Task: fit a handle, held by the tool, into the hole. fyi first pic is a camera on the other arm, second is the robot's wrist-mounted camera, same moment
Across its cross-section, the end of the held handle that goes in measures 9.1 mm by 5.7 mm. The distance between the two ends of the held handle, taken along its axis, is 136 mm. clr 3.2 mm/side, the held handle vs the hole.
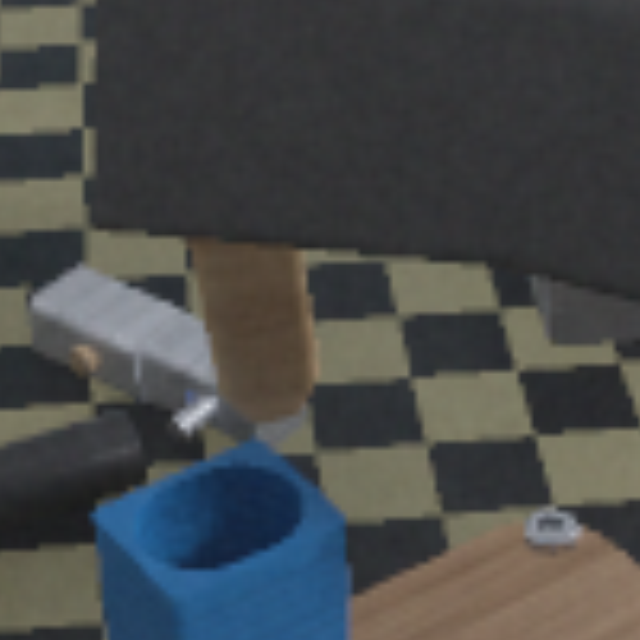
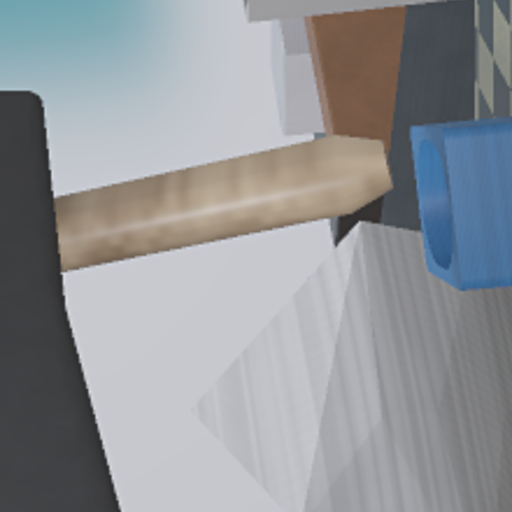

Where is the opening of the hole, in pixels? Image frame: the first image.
[219, 516]
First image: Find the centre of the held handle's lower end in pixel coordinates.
[273, 407]
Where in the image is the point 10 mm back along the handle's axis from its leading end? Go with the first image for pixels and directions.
[260, 332]
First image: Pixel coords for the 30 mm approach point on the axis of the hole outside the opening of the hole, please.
[203, 228]
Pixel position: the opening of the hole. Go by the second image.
[434, 203]
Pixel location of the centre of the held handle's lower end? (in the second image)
[388, 164]
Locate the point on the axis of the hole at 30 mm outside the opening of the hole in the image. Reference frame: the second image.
[117, 233]
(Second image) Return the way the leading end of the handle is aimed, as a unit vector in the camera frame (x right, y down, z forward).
[0.92, -0.24, -0.32]
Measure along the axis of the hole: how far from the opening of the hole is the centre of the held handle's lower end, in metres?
0.005 m
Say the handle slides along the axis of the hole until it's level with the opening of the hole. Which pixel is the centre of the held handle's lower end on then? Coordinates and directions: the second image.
[446, 158]
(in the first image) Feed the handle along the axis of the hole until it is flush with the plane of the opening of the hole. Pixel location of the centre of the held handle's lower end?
[274, 451]
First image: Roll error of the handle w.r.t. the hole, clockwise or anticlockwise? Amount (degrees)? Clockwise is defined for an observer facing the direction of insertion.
23 deg clockwise
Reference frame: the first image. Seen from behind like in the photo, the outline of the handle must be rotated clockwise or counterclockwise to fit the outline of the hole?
counterclockwise
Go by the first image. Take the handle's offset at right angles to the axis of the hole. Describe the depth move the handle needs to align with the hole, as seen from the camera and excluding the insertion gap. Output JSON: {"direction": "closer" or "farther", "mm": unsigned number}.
{"direction": "closer", "mm": 9}
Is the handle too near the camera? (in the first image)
No
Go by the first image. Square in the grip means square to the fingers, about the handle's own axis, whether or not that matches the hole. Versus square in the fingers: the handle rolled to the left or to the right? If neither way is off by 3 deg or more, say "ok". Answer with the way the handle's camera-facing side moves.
right
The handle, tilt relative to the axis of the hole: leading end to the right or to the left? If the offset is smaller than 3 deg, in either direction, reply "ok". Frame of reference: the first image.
right
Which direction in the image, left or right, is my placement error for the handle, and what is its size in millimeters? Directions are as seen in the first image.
Right, 5 mm
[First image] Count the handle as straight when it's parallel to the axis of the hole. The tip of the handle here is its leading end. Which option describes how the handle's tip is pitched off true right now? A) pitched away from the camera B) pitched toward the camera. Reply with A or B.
A
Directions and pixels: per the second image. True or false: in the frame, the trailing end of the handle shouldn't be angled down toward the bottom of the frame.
True
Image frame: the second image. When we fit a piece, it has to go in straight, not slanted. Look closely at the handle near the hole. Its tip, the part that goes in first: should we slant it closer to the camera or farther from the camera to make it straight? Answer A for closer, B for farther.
B
